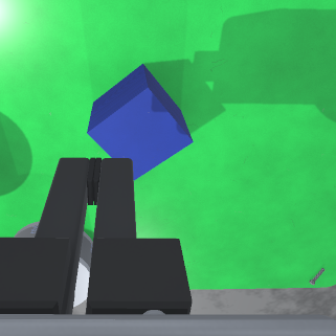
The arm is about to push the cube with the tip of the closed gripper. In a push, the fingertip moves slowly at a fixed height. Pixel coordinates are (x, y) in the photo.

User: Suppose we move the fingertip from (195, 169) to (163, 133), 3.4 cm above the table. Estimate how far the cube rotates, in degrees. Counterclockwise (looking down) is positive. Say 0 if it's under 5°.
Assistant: 7
